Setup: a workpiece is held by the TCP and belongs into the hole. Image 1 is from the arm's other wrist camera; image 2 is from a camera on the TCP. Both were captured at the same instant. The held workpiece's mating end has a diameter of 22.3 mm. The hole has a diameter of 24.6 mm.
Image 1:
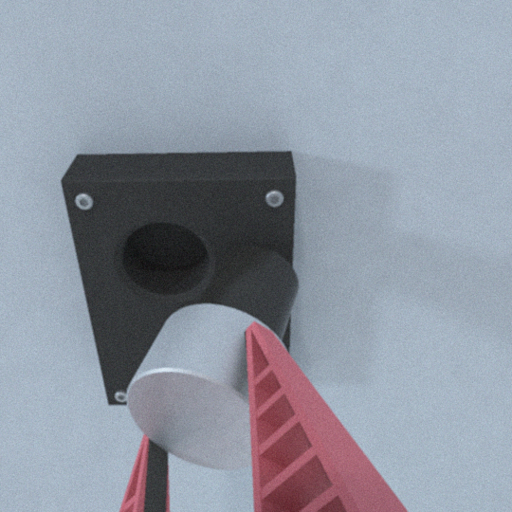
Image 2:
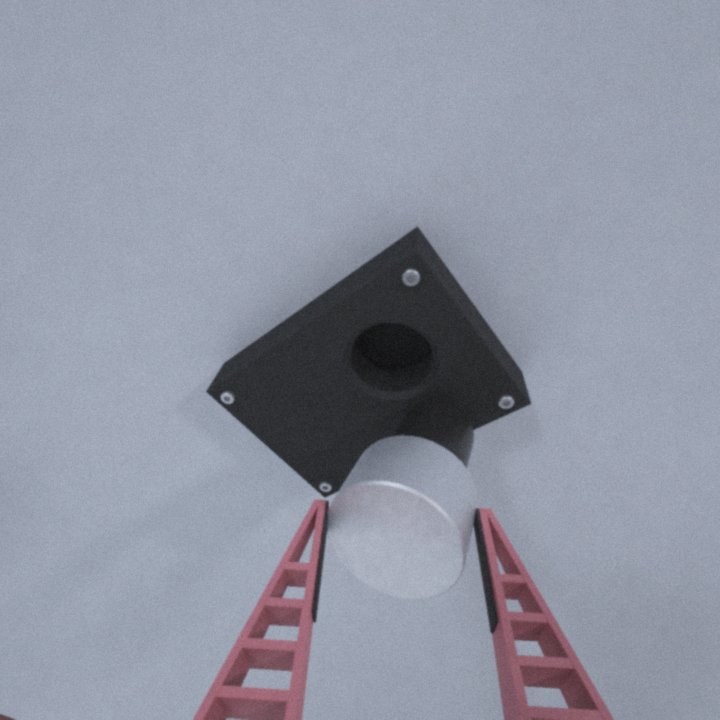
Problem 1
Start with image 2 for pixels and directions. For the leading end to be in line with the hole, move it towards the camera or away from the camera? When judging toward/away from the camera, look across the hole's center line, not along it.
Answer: towards
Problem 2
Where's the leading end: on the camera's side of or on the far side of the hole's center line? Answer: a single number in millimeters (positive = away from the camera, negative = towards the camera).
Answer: 22.0
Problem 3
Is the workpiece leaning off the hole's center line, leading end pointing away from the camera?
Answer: yes
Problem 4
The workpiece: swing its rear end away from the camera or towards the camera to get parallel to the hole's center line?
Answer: away
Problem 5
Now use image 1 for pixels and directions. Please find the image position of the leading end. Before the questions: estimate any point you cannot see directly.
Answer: (260, 274)
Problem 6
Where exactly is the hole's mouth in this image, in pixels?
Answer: (164, 263)
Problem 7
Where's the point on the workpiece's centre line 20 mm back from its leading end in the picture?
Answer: (238, 325)
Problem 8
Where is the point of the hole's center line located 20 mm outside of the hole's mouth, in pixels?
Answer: (155, 309)
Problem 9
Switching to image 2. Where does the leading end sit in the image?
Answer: (438, 431)
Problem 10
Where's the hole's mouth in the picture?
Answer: (391, 362)
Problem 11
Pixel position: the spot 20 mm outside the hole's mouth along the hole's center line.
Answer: (386, 405)
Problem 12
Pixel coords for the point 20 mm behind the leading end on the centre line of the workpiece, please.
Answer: (423, 467)
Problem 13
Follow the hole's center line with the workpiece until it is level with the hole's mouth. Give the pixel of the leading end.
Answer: (437, 421)
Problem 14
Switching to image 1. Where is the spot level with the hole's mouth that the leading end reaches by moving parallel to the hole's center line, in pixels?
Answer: (259, 266)
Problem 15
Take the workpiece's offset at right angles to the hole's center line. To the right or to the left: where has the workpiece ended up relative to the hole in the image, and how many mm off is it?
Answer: To the right, 26.4 mm
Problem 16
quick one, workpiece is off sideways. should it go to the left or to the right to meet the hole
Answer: to the left
